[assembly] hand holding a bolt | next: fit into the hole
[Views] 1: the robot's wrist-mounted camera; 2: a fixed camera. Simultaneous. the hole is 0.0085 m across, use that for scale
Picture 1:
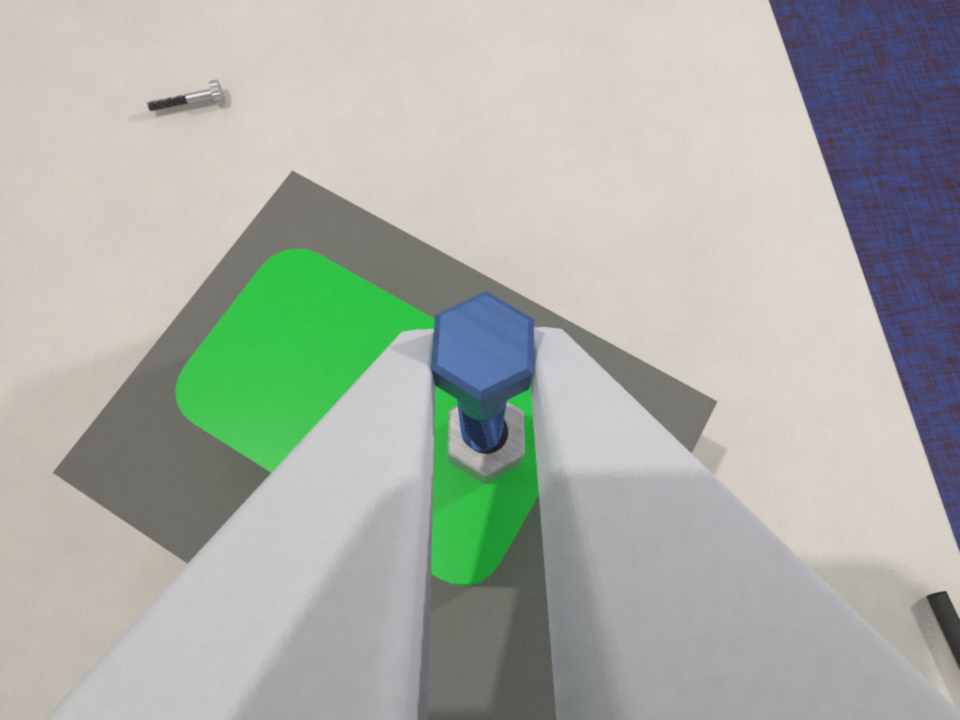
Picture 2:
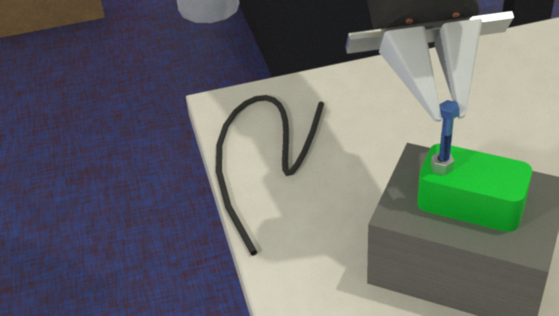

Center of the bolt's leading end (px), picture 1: (481, 431)
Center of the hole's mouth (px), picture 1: (486, 431)
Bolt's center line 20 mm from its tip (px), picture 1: (481, 403)
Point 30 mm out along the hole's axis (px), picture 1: (488, 387)
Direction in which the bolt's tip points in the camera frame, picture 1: [0.00, 0.32, 0.95]
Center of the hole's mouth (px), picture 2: (443, 158)
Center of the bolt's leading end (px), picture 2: (444, 157)
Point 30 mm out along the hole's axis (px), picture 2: (446, 126)
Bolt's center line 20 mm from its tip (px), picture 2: (446, 137)
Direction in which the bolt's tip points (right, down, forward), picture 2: [0.06, 0.74, 0.67]
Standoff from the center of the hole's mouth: 0 mm
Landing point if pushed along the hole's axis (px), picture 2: (444, 158)
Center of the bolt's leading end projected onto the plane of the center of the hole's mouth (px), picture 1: (481, 431)
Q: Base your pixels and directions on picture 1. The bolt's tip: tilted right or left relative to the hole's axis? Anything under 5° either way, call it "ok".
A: ok
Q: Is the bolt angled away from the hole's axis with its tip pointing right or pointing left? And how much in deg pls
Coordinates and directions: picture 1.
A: 0°
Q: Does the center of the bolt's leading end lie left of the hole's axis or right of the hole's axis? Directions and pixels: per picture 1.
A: Left
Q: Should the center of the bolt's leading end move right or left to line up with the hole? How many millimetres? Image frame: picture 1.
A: 1 mm right
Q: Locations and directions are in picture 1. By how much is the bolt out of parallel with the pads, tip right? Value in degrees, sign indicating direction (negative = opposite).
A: 0
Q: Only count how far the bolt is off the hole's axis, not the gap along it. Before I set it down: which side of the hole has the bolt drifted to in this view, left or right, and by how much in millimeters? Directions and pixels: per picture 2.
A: Right, 1 millimeter
